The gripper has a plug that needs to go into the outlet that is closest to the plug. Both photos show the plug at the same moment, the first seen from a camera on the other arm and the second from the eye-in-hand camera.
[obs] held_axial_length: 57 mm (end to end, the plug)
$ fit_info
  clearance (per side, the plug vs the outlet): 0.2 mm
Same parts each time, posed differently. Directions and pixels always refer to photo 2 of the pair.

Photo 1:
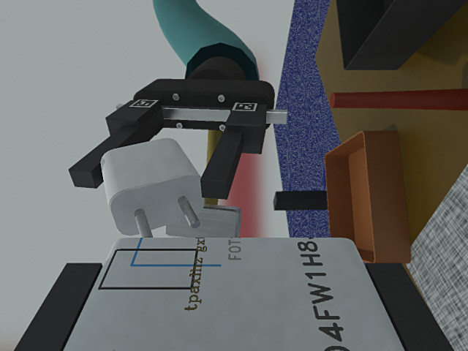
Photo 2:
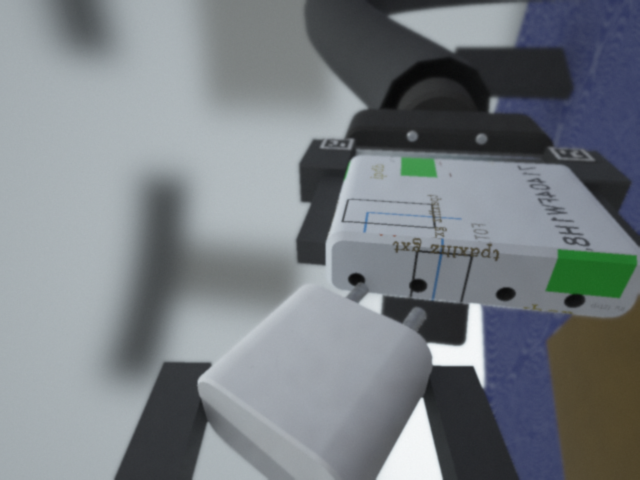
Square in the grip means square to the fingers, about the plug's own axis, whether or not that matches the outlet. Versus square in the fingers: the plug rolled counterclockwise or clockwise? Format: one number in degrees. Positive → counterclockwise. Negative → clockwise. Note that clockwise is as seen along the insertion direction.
1

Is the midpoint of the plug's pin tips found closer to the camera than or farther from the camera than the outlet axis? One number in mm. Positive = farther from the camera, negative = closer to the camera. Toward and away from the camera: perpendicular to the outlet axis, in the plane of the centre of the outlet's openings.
2.5

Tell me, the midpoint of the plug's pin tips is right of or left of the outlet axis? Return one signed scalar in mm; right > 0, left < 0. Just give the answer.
1.4

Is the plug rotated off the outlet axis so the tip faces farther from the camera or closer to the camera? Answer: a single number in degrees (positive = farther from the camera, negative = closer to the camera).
0

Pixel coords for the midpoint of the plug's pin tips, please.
[390, 299]

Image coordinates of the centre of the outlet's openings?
[387, 282]

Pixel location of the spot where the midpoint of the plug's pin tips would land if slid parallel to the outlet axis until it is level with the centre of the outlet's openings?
[391, 289]

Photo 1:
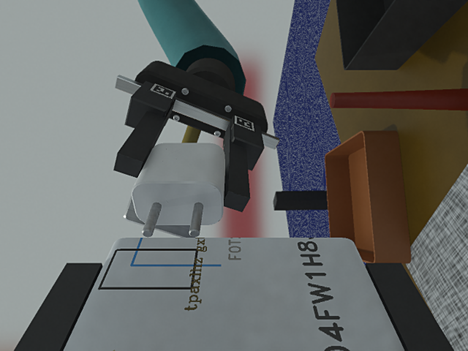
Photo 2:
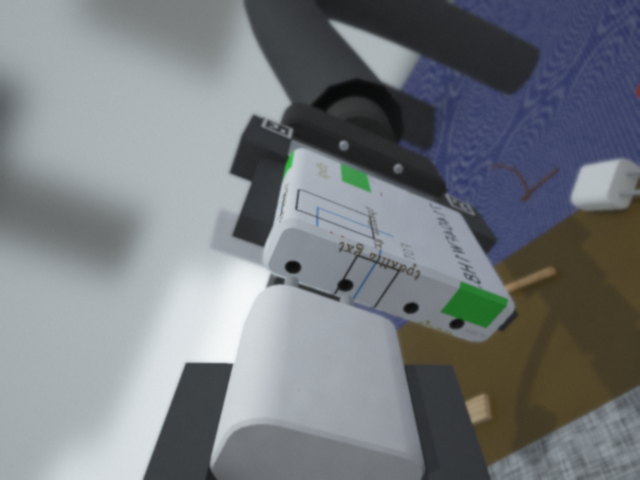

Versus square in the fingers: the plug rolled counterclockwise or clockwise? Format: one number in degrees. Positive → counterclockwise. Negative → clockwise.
-23

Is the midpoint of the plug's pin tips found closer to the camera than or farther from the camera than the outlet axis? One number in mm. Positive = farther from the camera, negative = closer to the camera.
-0.1

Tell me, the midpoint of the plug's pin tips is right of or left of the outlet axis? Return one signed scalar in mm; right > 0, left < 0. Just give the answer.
0.1

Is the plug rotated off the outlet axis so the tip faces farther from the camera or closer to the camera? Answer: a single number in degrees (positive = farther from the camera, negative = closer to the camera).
0

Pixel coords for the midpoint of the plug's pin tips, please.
[319, 289]

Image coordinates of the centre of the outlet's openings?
[319, 276]

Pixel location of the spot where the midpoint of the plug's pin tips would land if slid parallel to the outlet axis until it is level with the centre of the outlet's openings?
[319, 276]

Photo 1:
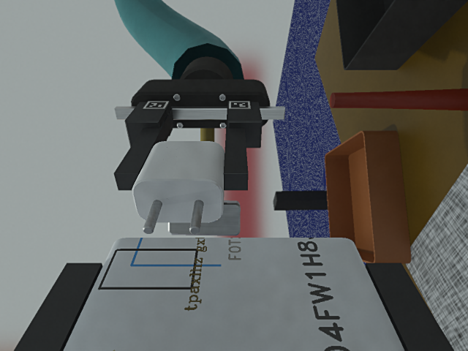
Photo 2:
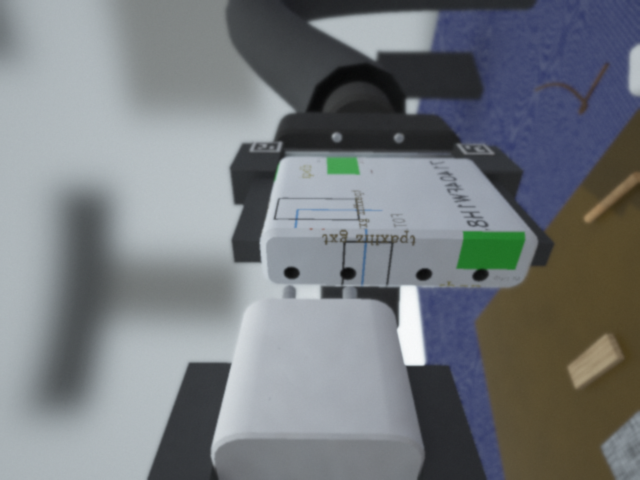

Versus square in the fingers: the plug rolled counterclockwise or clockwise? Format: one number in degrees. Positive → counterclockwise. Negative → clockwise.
0

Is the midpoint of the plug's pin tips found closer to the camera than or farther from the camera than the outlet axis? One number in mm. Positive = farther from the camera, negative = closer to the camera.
0.0

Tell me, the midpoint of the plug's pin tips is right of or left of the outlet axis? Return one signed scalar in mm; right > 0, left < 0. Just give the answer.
0.0

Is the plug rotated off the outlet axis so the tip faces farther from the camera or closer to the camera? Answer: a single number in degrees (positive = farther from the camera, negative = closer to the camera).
0

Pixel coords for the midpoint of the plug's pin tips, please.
[319, 289]

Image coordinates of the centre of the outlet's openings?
[319, 273]

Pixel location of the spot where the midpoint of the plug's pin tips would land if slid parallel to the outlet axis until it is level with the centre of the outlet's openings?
[319, 273]

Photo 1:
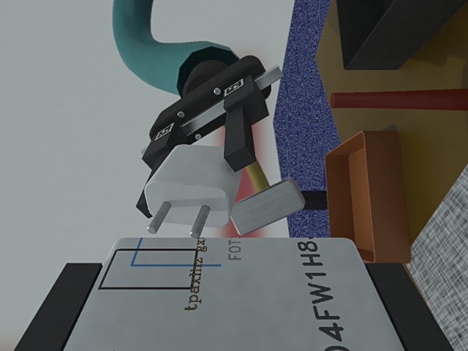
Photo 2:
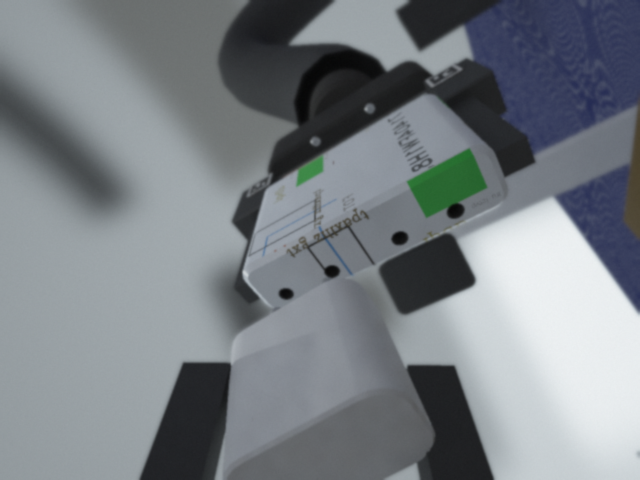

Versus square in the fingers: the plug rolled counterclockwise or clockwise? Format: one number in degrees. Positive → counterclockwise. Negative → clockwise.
31

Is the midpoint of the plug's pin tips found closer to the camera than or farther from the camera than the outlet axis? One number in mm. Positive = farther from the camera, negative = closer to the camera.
-2.7

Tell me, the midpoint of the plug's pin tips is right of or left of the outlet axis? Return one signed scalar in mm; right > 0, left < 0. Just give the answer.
-2.1

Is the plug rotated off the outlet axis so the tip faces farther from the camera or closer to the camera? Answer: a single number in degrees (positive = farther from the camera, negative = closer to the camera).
6

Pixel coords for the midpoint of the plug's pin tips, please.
[301, 297]

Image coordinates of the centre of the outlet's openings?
[308, 282]

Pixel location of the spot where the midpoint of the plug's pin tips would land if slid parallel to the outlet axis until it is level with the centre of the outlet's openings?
[303, 276]
